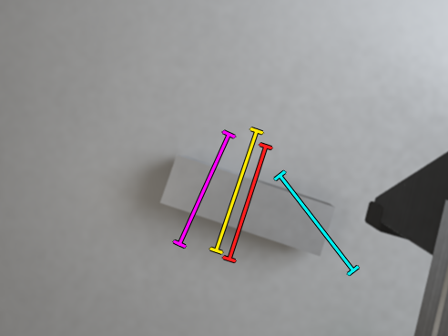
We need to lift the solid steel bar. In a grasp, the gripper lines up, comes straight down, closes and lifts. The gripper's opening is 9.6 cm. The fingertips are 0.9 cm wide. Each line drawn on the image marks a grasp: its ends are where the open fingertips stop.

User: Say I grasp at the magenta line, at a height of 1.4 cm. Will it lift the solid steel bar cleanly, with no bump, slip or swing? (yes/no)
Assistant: no
